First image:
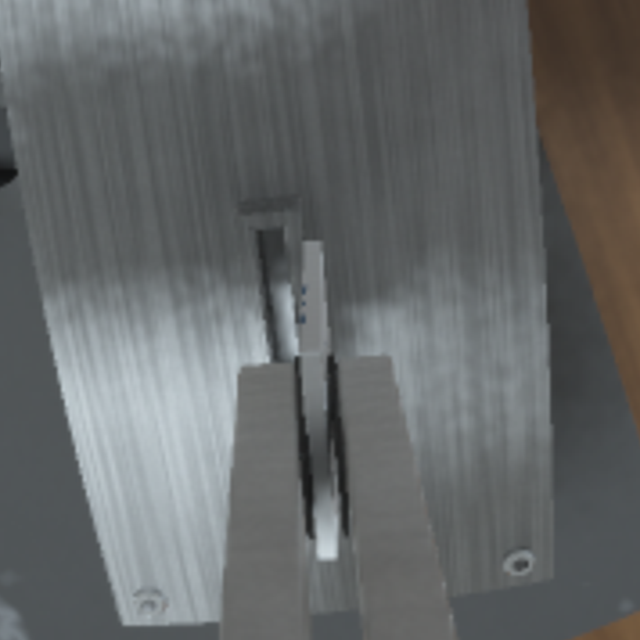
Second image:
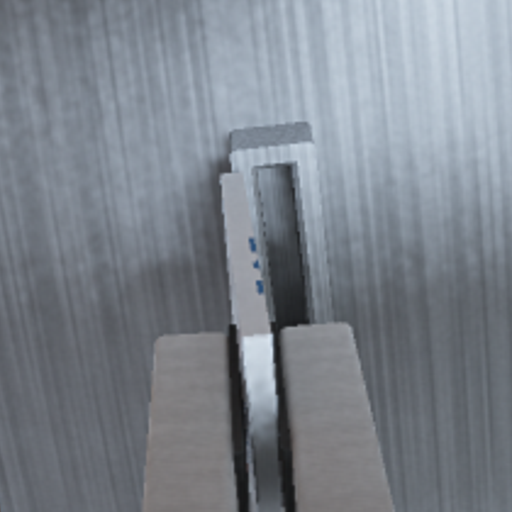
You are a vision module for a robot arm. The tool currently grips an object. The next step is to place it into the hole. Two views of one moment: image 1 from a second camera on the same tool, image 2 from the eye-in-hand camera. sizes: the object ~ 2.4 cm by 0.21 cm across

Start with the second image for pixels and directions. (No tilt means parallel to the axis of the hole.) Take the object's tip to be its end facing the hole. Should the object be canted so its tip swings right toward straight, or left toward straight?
Right

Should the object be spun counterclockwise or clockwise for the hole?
Counterclockwise

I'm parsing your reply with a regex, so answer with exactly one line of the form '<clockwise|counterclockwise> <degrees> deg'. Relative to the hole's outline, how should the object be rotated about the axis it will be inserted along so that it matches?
counterclockwise 2.5 deg

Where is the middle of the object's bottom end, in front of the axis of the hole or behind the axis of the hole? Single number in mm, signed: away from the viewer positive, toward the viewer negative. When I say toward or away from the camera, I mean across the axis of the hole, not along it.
-1.0

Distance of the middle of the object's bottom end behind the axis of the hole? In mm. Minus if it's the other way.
-1.0

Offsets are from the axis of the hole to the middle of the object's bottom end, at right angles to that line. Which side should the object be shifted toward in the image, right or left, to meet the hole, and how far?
Right, 4.6 mm

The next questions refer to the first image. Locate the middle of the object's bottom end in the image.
(319, 329)

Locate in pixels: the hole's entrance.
(282, 324)

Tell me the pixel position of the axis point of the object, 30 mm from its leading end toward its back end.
(319, 452)

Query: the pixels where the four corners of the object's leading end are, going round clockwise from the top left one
(304, 240), (321, 239), (334, 412), (318, 413)

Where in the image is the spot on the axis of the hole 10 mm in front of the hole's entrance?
(282, 360)

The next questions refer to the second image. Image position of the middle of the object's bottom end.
(240, 285)

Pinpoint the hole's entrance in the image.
(288, 287)

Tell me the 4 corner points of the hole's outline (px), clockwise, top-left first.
(257, 171), (292, 167), (317, 394), (285, 398)

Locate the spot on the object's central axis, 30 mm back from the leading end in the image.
(265, 457)

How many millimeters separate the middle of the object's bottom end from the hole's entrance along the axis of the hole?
0.4 mm

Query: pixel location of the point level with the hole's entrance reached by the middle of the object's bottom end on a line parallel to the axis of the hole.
(240, 283)

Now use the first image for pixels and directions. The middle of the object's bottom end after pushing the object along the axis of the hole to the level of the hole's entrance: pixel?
(319, 328)

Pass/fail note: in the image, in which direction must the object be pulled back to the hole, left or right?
Left

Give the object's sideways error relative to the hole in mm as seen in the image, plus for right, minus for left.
+4.7 mm
